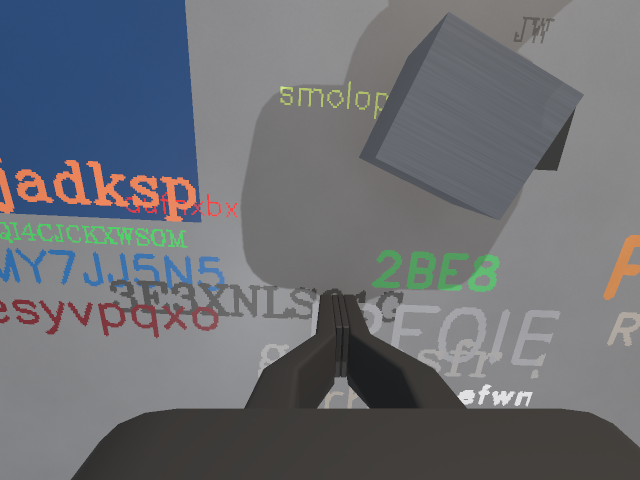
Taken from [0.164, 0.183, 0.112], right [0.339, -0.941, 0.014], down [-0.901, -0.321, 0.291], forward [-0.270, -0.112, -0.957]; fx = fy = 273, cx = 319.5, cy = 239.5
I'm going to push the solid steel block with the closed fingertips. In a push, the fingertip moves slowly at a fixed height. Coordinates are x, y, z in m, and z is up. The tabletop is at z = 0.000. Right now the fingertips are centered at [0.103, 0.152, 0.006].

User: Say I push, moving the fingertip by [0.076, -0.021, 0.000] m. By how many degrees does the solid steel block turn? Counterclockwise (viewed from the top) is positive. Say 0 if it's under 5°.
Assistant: 32

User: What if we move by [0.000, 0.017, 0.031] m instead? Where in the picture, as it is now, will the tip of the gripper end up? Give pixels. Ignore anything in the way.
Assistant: [295, 354]

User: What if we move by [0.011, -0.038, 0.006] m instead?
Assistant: [428, 329]

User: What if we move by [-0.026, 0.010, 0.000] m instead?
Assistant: [296, 357]
